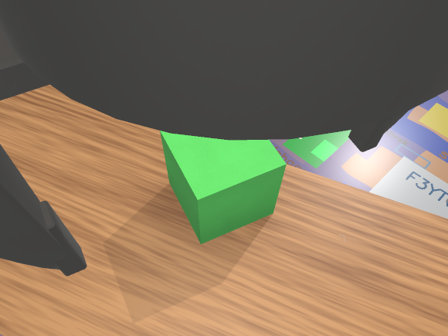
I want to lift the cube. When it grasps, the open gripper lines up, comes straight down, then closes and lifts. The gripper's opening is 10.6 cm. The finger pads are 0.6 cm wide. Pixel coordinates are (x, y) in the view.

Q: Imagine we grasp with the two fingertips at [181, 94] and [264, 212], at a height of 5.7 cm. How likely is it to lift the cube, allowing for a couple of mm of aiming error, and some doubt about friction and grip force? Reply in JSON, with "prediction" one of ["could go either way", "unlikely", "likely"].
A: {"prediction": "could go either way"}
